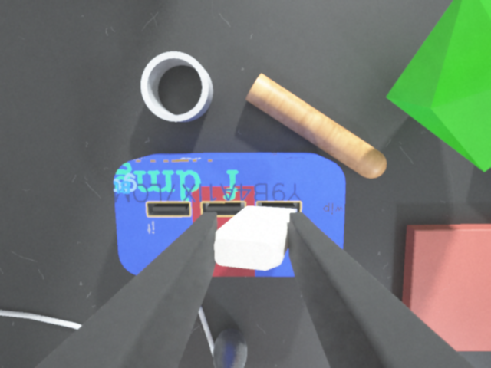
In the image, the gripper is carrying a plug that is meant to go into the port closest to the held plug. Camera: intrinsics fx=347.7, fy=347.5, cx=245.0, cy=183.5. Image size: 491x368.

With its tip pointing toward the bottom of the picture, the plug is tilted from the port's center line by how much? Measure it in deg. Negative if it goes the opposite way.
-1

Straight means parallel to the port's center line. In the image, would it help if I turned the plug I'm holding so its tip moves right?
No

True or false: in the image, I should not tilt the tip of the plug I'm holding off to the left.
False

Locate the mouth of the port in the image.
(278, 208)

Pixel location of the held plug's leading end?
(274, 213)

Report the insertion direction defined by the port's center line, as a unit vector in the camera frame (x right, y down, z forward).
[0.02, -0.16, 0.99]

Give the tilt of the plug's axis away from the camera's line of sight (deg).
19°

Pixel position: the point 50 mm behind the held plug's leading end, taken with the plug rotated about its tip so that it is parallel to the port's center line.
(285, 253)

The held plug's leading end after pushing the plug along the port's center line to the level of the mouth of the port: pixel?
(273, 208)
